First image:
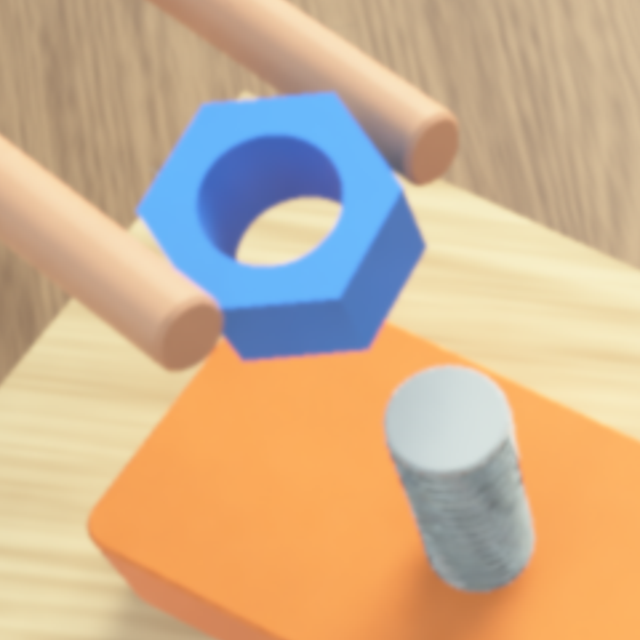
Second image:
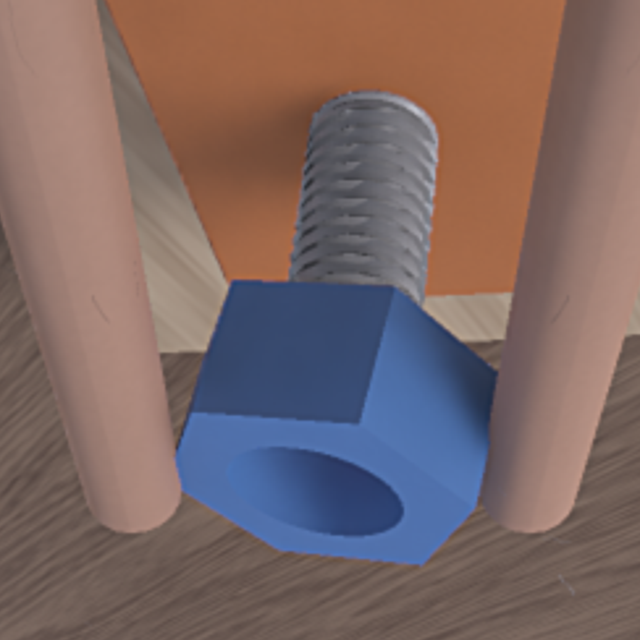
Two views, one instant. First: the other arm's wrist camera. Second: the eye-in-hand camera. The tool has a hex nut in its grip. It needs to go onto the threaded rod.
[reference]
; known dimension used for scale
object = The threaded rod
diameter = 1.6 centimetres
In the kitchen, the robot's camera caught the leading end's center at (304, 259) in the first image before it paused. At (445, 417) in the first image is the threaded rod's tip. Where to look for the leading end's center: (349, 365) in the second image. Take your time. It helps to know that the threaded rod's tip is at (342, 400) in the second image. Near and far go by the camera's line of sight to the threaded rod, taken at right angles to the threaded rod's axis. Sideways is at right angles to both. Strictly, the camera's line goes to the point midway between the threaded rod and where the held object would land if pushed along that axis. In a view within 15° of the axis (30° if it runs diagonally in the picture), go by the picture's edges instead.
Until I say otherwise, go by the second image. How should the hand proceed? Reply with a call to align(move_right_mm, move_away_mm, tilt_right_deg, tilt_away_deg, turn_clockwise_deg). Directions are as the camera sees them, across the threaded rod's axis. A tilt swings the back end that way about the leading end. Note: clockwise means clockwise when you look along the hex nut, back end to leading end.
align(-0.2, 22.5, 7, -3, 0)
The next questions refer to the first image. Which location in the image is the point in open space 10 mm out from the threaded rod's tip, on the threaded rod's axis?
(433, 374)
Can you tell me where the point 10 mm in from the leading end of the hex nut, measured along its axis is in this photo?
(279, 215)
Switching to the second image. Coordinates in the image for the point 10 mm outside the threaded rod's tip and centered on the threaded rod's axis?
(333, 479)
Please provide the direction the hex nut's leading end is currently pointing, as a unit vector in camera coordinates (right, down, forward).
[0.23, -0.92, 0.31]
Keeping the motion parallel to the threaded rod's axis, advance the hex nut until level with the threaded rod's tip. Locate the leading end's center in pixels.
(360, 272)
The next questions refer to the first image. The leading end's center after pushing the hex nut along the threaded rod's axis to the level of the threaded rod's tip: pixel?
(323, 309)
